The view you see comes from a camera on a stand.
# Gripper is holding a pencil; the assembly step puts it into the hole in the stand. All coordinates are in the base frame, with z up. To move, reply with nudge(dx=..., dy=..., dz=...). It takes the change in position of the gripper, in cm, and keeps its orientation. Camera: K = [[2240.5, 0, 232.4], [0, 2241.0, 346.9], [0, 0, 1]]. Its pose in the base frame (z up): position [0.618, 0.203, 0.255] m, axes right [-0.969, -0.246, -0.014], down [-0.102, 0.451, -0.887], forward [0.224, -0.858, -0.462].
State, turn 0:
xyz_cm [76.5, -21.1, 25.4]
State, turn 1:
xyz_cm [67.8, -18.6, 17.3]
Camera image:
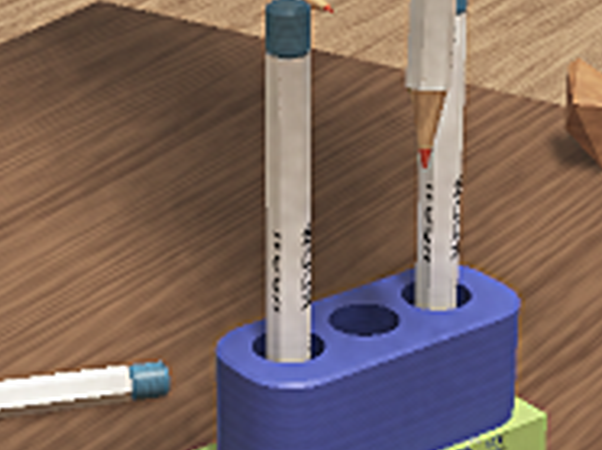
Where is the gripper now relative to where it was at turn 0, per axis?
[-8.7, 2.5, -8.1]
